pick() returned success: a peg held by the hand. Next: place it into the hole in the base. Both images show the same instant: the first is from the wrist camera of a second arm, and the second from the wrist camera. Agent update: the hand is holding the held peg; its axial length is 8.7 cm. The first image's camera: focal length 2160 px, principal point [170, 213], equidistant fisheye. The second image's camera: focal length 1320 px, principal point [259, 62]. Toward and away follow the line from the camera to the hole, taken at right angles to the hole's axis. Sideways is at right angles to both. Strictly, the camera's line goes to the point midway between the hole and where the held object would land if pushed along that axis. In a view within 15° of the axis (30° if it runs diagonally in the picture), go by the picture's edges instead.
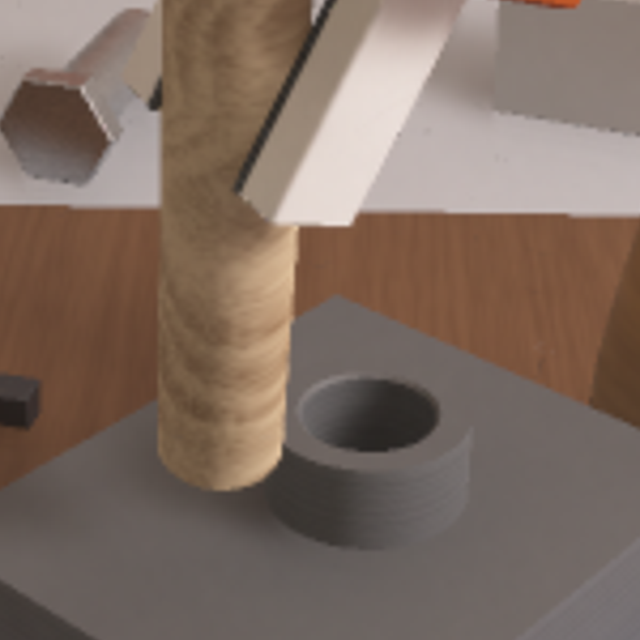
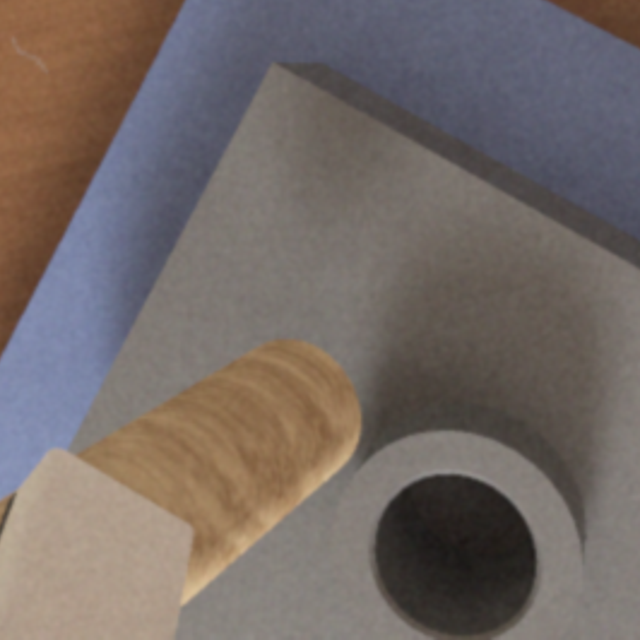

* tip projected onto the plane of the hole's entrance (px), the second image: [302, 400]
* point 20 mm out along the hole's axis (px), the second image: [430, 627]
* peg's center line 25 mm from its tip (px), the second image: [184, 488]
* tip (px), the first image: [219, 442]
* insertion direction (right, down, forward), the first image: [0.02, 0.88, 0.47]
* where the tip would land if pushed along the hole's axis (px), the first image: [219, 467]
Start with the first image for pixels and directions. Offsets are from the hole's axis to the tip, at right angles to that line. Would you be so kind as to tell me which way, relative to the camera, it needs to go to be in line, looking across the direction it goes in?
Away from the camera
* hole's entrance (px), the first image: [368, 411]
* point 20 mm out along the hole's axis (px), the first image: [373, 286]
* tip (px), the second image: [295, 409]
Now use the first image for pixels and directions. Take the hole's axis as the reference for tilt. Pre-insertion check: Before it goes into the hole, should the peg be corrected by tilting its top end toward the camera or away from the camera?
Its top end should be tilted 13° away from the camera.
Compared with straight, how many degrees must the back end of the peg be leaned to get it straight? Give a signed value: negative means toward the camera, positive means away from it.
+13°
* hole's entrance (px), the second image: [453, 556]
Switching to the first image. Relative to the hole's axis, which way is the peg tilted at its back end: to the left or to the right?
right
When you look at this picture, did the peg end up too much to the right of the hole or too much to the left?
left
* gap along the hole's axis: 4.0 mm
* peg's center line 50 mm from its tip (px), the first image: [231, 153]
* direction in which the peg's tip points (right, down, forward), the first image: [-0.01, 0.75, 0.66]
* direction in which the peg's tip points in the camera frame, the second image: [0.46, -0.09, 0.88]
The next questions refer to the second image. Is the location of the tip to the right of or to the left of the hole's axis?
left
